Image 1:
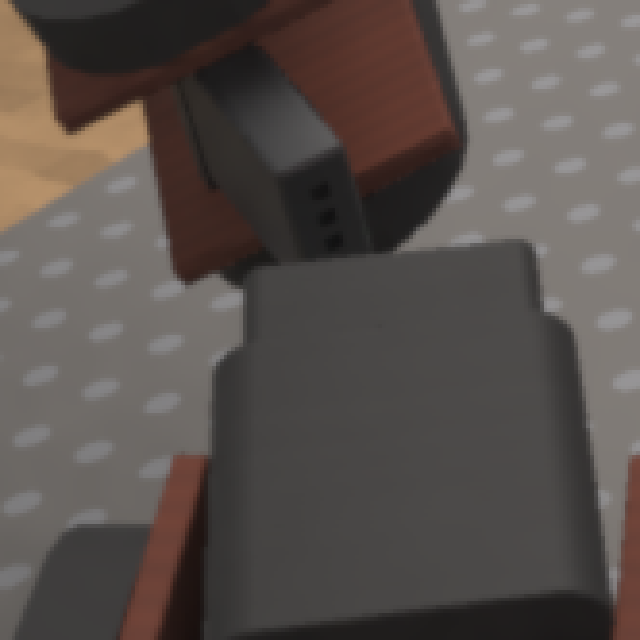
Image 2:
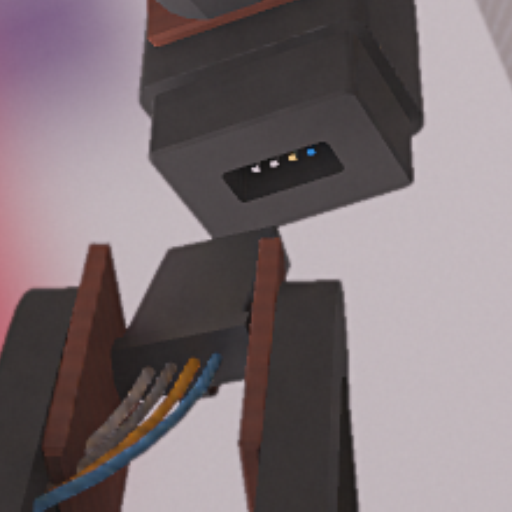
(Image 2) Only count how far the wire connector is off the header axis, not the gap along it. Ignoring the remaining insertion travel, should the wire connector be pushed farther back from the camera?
Yes.
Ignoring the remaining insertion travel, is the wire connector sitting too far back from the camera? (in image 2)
No.
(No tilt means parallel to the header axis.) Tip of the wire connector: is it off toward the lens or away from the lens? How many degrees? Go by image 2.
Away from the lens, 22°
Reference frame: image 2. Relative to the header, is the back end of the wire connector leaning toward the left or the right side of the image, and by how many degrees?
Toward the left side, 11 degrees
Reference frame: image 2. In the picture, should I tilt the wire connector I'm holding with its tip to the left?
Yes
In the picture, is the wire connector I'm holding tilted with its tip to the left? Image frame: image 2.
No
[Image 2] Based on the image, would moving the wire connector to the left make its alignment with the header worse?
Yes
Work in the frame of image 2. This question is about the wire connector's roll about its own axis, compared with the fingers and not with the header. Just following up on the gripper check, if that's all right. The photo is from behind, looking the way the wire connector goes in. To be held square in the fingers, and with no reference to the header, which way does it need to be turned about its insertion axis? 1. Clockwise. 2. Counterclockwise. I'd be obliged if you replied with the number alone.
1
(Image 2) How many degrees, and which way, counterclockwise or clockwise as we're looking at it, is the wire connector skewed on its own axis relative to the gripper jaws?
14 degrees counterclockwise
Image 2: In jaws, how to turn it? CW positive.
+14°
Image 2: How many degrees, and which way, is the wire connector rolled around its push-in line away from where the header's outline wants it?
5° clockwise.
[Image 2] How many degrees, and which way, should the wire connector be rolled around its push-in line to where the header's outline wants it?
5° counterclockwise.
